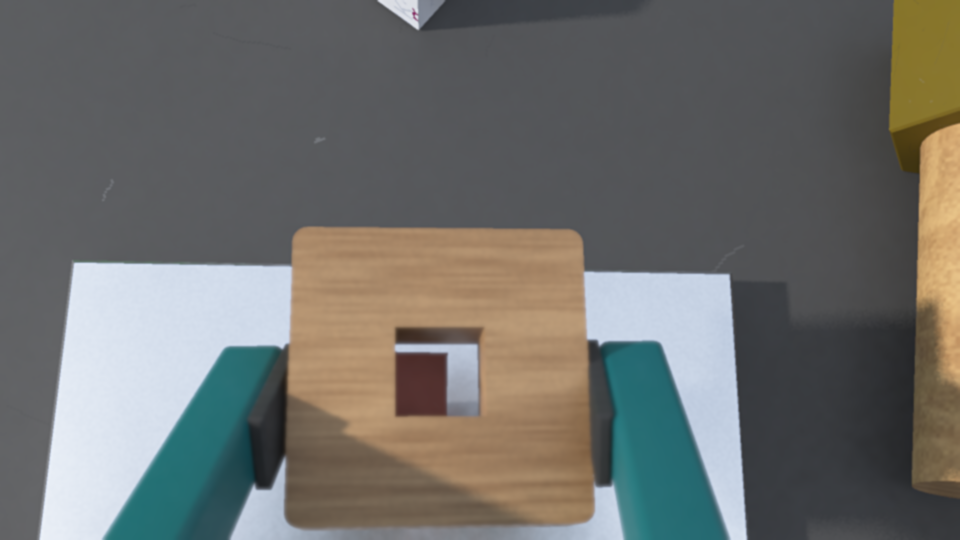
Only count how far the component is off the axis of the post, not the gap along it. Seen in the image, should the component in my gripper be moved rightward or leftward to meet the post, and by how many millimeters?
Leftward, 3.4 mm
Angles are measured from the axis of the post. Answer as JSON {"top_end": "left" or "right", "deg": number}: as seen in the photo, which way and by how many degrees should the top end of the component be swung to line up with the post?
{"top_end": "left", "deg": 3}
